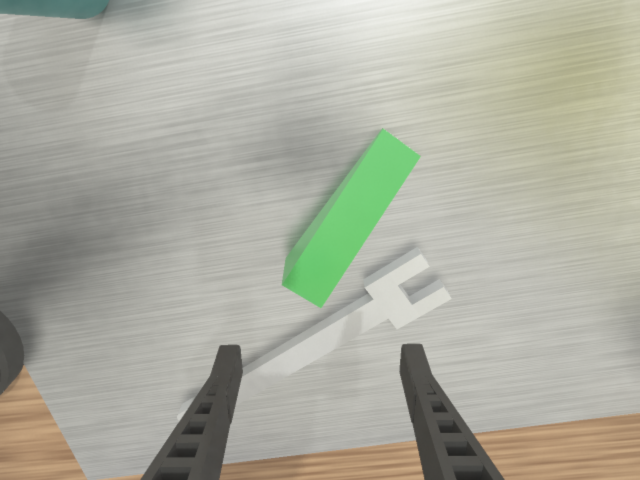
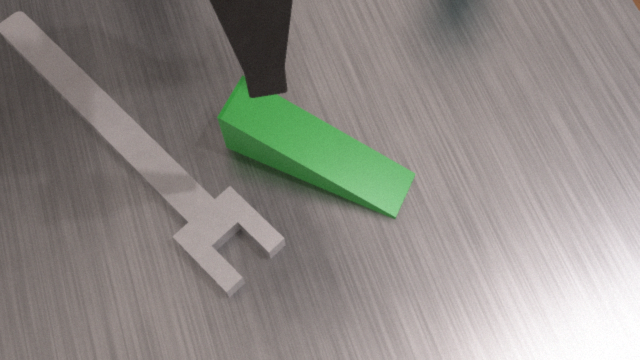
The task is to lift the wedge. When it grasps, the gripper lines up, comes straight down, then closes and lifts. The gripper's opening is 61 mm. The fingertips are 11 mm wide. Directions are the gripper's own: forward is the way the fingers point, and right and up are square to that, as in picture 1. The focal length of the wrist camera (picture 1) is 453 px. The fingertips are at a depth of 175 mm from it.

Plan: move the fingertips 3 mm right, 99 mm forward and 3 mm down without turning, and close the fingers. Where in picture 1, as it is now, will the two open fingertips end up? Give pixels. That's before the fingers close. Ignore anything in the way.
(273, 252) and (377, 252)

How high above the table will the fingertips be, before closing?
10 mm

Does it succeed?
Yes.

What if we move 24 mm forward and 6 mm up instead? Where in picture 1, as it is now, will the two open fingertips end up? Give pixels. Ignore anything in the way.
(249, 310) and (391, 309)

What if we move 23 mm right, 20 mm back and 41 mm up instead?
(295, 295) and (493, 294)
